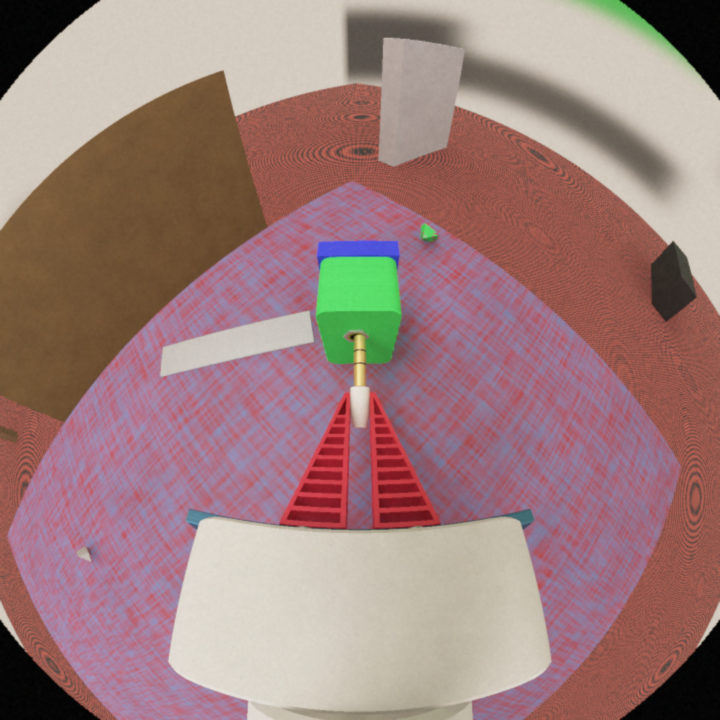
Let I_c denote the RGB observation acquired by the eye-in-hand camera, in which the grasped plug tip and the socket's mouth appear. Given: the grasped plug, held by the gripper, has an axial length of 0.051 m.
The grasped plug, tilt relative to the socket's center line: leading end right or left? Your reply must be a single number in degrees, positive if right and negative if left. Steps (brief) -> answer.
Leading end at [360, 335]
50 mm back along its center line: [360, 426]
If it were straight, that would be at [360, 425]
The difference has a component of 0.9 px left
At about 1.98 px/mm, that's 0.9 / 1.98 = 0.5 mm
Its rear end leans asin(0.5 / 50) = 1° that way, so its leading end points right
Final answer: 1
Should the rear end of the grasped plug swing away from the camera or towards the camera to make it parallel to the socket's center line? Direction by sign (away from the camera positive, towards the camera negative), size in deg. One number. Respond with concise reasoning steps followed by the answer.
If it were straight, the grasped plug would be seen about 62° from end-on
It's seen about 67° from end-on
Its rear end leans 67 - 62 = 5° away from the camera, so its leading end points towards the camera
Final answer: -5
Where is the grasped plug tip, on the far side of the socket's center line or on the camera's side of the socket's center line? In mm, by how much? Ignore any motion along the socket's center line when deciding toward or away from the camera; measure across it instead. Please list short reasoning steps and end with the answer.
Leading end at [360, 335], socket at [356, 337]
Gap along the axis ≈ 0.4 mm
Pushed straight in, it lands at [359, 335]
Its miss has a component of 1.8 px towards the camera
Scale that way ≈ 0.84 px/mm
Offset = 1.8 / 0.84 = 2.1 mm
Final answer: 2.1 mm to the camera's side
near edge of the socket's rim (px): [356, 334]
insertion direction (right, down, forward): [-0.01, -0.92, 0.40]
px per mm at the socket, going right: 1.8
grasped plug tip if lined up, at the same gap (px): [356, 337]
